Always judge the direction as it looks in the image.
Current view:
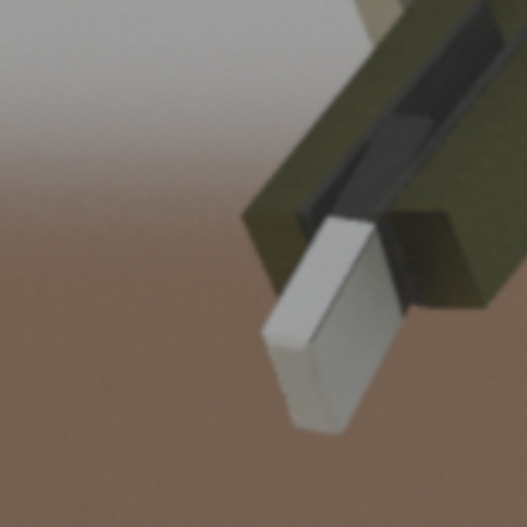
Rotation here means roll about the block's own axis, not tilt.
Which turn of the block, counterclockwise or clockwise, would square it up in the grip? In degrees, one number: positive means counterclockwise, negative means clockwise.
13
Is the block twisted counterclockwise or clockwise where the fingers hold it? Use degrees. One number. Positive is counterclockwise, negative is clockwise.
-13
